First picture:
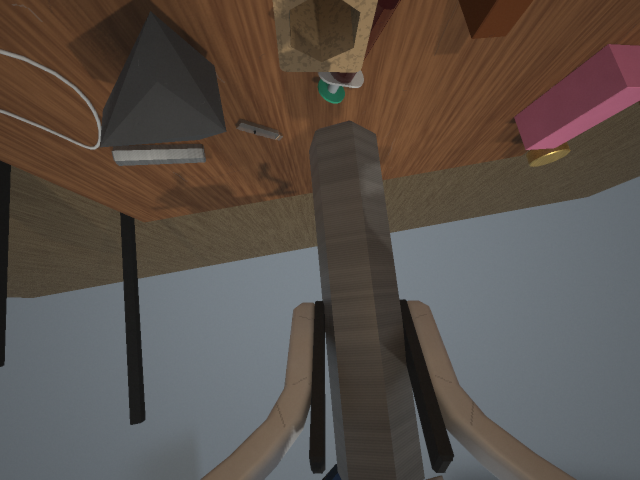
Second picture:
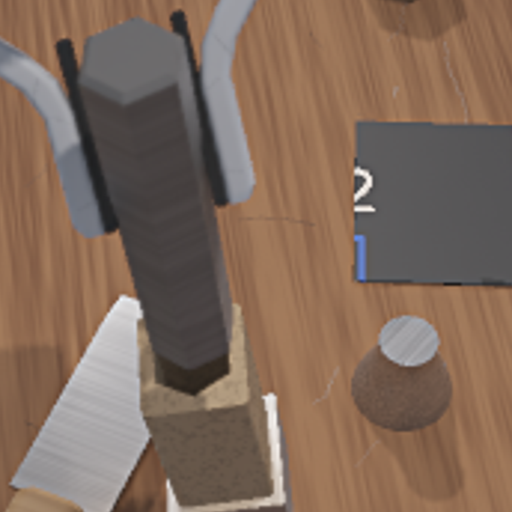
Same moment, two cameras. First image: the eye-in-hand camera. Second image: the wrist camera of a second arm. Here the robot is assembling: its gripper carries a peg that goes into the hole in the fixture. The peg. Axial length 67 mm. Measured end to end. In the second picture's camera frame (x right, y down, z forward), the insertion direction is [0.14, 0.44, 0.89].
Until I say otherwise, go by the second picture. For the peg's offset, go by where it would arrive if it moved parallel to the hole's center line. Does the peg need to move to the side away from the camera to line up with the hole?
Yes
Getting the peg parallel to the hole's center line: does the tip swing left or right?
right
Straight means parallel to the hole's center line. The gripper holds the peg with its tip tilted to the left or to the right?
The tip is tilted to the left.
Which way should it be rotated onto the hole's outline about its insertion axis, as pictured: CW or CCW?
CCW
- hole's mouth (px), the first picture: (323,30)
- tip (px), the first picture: (340,138)
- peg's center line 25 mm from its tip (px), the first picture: (353,247)
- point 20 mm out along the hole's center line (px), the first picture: (328,115)
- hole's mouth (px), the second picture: (191,359)
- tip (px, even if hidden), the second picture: (193,335)
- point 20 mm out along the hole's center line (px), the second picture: (171,297)
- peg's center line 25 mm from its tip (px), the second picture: (173,247)
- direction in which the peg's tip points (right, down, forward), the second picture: [0.10, 0.44, 0.89]
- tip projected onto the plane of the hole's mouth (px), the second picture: (212,395)
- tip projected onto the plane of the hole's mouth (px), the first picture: (335,63)
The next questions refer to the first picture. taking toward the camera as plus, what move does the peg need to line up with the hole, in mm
+8.7 mm
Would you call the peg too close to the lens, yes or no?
No
